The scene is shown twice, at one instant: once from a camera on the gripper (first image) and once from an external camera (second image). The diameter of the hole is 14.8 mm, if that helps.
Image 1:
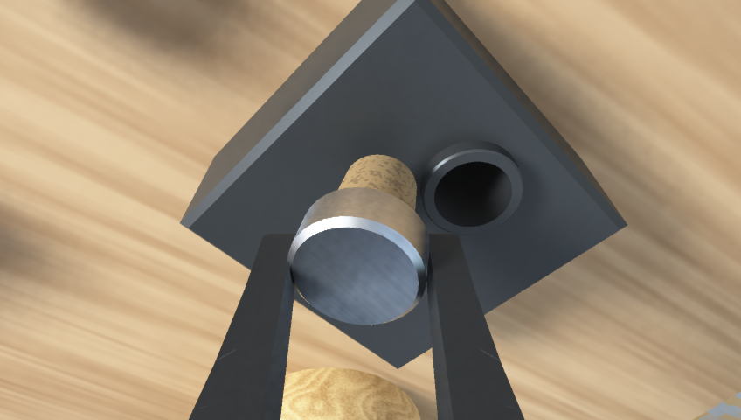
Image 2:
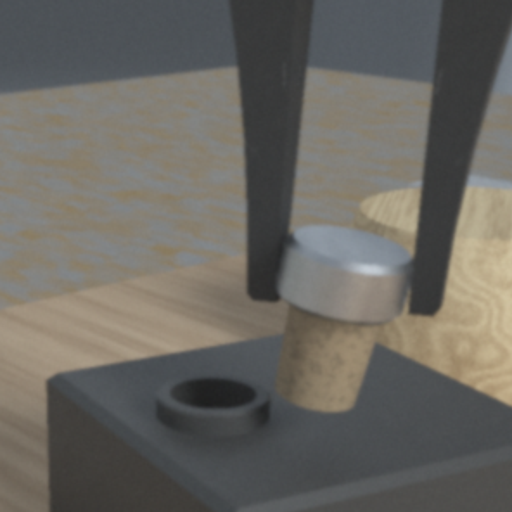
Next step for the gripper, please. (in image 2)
Swing the held part's back end 9° left and 2° farther from the camera, pivoting on its leading end. Move the held part 16.6 mm left and 7.5 mm farther from the camera. Then guide it straight in.
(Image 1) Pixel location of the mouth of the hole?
[473, 195]
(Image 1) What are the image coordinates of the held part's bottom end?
[380, 187]
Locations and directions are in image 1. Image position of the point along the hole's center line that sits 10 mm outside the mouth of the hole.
[482, 226]
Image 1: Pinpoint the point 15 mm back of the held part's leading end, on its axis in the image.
[366, 236]
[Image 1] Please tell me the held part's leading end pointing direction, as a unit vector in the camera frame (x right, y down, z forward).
[0.16, -0.55, 0.82]
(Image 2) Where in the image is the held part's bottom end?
[314, 393]
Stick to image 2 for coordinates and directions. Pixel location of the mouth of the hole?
[213, 393]
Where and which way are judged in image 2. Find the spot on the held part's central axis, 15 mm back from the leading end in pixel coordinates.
[336, 306]
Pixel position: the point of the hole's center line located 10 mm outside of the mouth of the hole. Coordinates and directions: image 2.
[215, 336]
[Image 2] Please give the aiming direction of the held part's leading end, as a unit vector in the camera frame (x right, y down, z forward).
[-0.14, 0.86, 0.49]
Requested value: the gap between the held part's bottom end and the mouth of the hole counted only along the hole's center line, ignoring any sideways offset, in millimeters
3.6
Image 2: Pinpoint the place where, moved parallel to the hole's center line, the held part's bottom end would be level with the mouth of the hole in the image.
[312, 414]
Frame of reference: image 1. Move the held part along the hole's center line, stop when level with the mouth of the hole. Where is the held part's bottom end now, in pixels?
[380, 176]
